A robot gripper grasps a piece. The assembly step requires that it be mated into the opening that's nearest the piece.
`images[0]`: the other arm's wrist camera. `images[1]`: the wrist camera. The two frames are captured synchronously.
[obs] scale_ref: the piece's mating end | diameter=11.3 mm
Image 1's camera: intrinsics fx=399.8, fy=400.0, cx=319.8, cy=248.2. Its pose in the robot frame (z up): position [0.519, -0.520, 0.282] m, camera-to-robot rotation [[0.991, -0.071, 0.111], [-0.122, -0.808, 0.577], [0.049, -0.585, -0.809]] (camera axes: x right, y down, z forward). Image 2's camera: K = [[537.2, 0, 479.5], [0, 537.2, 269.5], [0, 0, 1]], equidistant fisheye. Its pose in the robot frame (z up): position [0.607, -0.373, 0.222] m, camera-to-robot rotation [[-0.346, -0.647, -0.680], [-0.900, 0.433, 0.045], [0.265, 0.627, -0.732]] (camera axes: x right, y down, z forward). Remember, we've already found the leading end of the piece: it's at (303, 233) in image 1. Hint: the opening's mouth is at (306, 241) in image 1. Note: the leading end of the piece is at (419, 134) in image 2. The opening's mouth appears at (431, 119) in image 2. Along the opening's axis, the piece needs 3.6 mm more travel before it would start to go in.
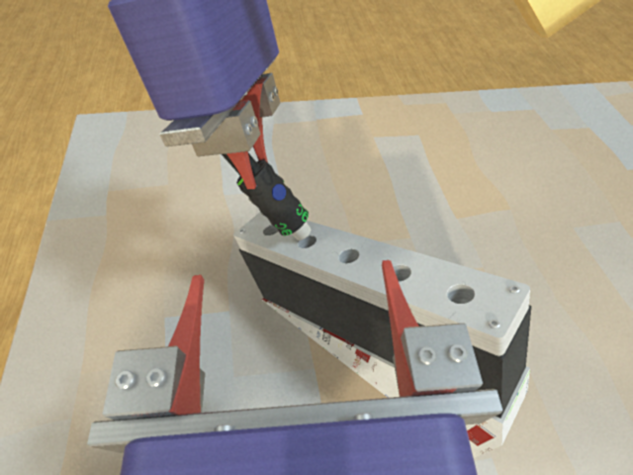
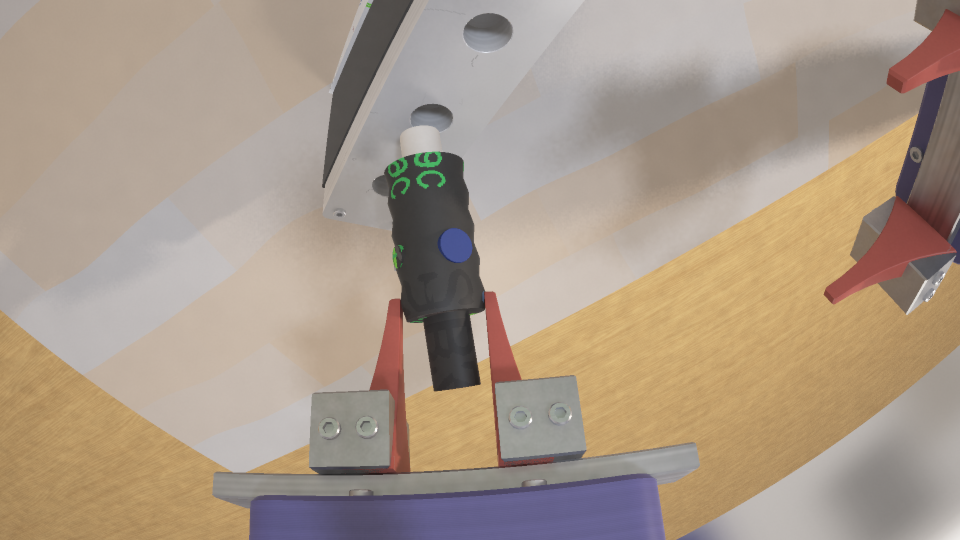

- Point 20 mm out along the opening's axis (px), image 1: (297, 215)
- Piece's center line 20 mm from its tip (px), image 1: (284, 211)
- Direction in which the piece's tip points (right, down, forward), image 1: [0.54, 0.64, 0.55]
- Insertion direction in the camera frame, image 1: [0.26, 0.74, 0.61]
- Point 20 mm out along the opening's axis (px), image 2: (434, 174)
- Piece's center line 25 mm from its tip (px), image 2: (431, 218)
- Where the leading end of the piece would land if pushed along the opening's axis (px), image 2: (419, 125)
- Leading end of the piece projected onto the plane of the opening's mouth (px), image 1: (305, 238)
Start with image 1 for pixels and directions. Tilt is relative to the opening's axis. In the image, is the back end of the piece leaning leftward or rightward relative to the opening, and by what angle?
Leftward, 17.3°
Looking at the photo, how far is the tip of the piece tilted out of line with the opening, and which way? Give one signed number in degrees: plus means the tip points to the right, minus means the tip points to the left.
17.3°
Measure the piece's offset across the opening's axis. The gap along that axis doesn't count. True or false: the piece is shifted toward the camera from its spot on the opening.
False
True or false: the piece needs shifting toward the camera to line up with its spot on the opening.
True
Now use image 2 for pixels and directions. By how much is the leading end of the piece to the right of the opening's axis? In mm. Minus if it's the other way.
-3.5
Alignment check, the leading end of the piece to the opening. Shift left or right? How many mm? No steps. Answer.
Right, 3.5 mm
